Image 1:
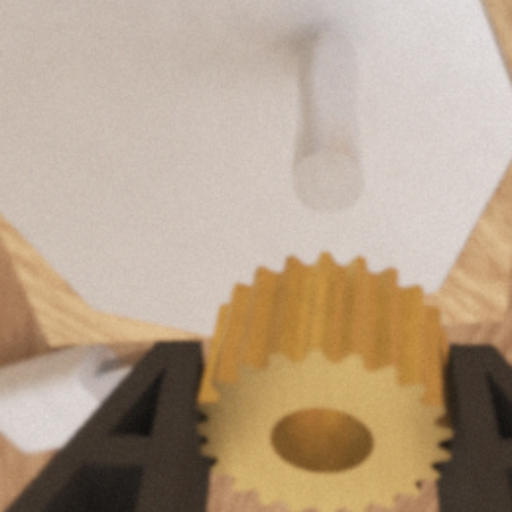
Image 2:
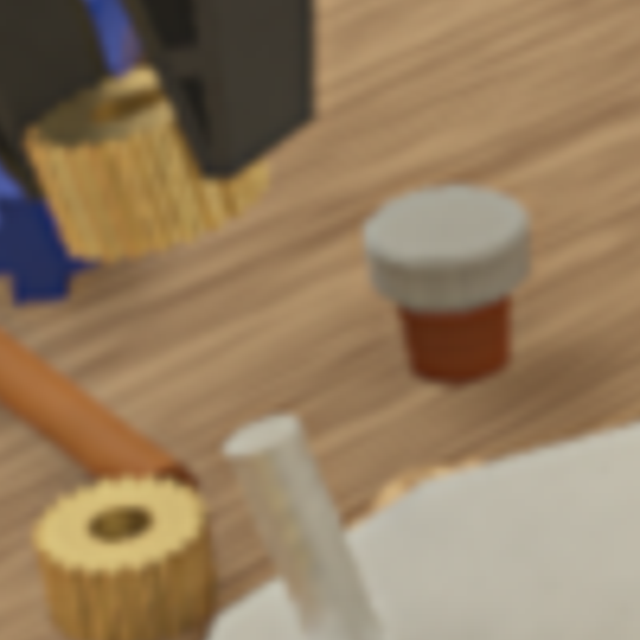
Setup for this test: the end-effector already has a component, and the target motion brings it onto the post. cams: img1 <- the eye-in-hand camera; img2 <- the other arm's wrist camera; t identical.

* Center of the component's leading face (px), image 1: [330, 343]
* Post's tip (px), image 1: [328, 183]
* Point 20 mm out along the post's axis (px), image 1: [328, 287]
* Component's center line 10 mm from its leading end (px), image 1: [324, 417]
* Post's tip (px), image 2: [261, 435]
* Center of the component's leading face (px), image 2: [169, 212]
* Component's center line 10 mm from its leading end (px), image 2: [139, 130]
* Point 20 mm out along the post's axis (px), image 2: [198, 281]
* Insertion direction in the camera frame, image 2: [0.32, 0.84, 0.45]
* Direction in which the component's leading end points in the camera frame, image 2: [0.27, 0.83, 0.49]
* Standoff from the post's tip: 28.7 mm
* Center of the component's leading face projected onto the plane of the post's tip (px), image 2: [261, 434]
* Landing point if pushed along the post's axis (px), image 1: [329, 183]
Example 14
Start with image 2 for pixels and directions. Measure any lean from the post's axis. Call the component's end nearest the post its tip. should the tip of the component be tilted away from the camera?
no
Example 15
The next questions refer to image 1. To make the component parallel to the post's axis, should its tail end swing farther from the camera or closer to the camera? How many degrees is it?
0°
